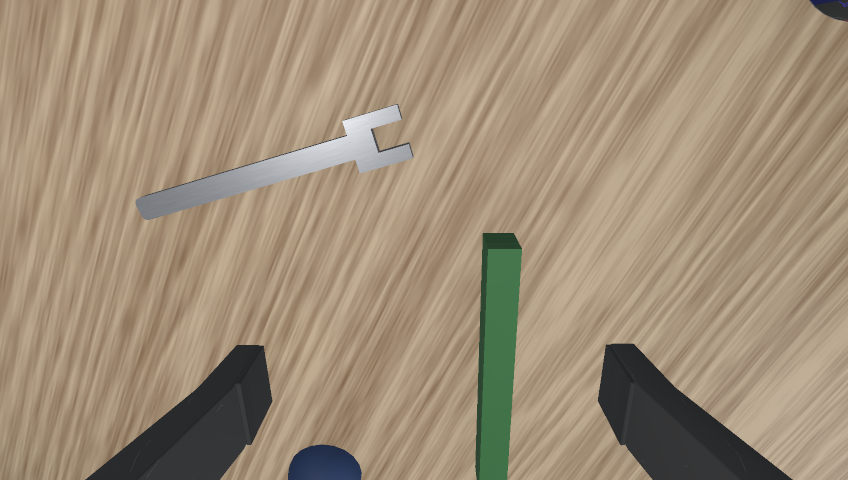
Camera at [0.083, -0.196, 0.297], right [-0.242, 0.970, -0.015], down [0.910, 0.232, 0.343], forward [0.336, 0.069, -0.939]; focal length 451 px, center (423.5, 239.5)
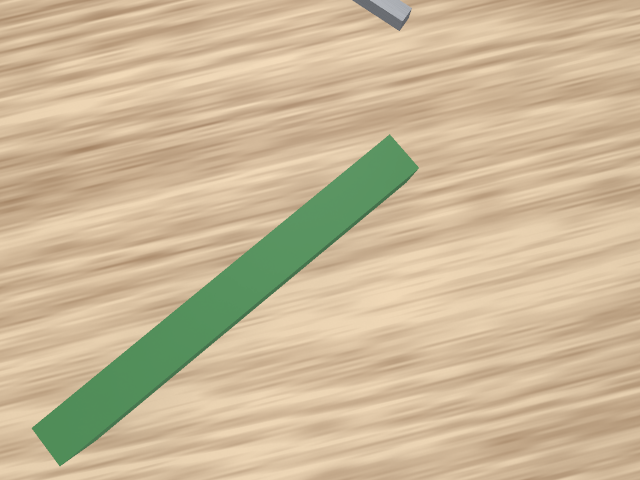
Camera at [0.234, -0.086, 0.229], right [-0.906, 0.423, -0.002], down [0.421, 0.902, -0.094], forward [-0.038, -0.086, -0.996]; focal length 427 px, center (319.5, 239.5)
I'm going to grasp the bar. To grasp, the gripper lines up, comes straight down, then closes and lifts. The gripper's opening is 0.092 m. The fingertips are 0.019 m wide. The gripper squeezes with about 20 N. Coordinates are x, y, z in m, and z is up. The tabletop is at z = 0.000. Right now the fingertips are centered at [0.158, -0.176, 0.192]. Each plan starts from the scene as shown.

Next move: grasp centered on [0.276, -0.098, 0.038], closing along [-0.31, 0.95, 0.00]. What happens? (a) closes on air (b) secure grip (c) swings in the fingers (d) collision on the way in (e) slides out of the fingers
a

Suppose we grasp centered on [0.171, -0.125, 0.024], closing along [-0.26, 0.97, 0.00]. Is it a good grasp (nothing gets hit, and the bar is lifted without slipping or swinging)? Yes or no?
Yes

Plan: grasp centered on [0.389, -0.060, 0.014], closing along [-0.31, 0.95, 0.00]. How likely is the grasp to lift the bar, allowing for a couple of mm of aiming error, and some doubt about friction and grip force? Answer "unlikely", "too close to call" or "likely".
unlikely

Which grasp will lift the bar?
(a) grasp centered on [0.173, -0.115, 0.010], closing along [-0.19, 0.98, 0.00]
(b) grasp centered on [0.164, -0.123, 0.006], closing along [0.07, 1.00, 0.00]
(a)

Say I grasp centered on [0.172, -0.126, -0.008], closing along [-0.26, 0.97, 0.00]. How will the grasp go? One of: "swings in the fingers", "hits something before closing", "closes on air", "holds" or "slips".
hits something before closing

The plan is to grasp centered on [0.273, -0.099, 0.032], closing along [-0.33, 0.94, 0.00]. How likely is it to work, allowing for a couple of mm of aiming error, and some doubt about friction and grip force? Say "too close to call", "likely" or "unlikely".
too close to call
